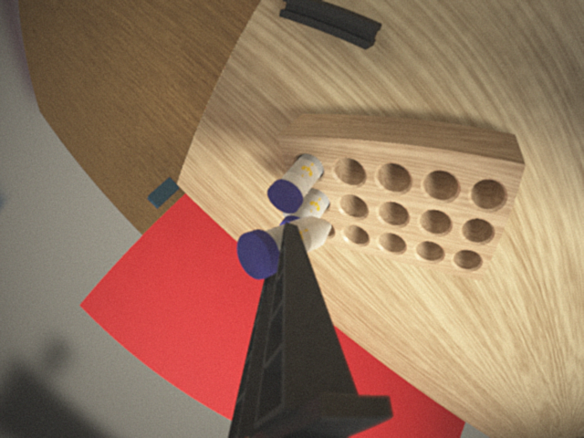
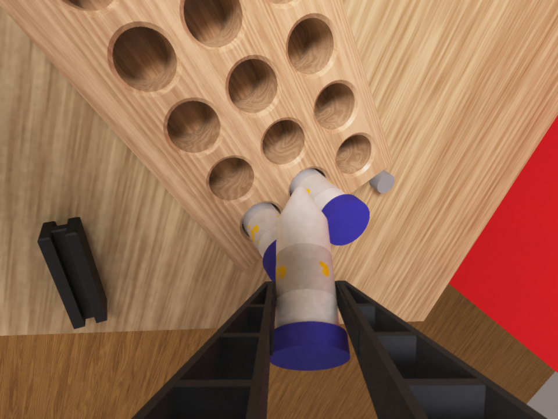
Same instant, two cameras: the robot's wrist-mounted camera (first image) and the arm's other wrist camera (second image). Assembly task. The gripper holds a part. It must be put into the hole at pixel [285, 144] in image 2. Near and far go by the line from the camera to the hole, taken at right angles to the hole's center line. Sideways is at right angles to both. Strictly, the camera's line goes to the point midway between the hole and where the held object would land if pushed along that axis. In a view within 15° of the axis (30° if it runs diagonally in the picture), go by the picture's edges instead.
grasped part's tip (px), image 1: (328, 225)
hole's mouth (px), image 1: (352, 207)
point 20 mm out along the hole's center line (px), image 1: (344, 223)
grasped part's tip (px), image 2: (300, 190)
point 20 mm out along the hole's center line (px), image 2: (301, 156)
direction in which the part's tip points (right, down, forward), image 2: [0.00, -0.76, 0.64]
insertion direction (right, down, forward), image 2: [-0.39, -0.47, 0.79]
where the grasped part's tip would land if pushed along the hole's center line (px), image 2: (271, 163)
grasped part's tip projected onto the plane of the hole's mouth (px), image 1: (345, 195)
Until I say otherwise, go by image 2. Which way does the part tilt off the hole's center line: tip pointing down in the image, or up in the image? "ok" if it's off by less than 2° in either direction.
up
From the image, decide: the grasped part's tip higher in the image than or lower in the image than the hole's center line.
lower
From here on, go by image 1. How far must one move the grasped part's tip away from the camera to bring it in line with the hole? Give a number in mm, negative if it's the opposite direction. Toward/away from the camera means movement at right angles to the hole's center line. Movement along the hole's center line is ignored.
8.5
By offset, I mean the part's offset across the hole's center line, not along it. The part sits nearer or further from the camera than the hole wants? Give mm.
Nearer, 8.5 mm.
